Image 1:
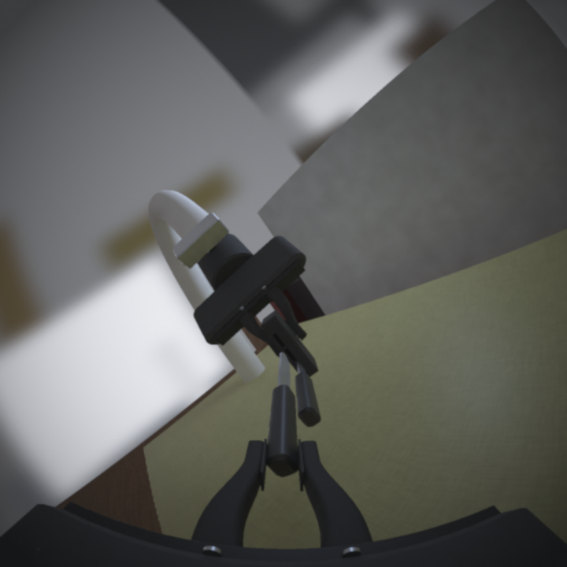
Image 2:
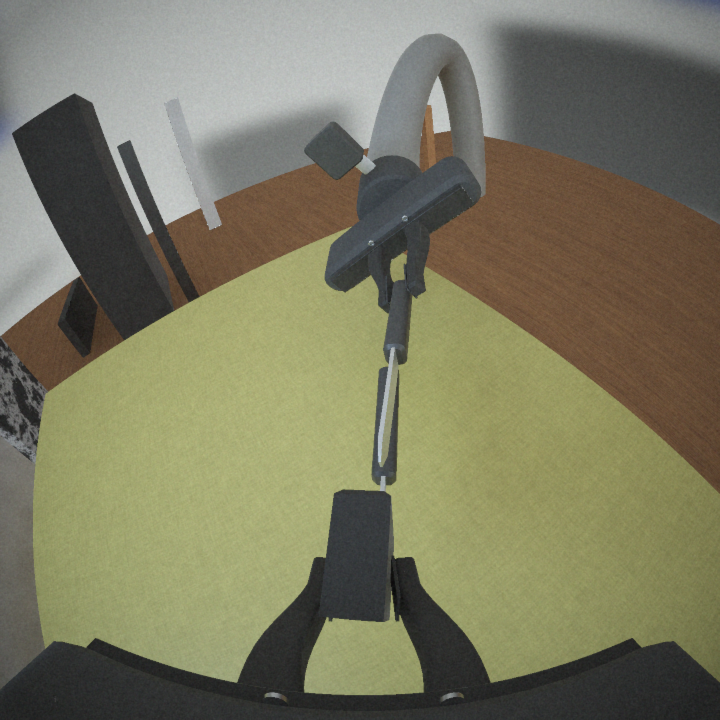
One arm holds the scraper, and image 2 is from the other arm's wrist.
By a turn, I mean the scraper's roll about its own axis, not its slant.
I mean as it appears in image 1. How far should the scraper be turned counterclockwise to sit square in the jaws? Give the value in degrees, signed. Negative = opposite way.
-30.3
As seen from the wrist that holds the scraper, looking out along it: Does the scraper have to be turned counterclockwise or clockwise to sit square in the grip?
Clockwise
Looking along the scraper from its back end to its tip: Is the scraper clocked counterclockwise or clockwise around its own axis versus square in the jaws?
Counterclockwise
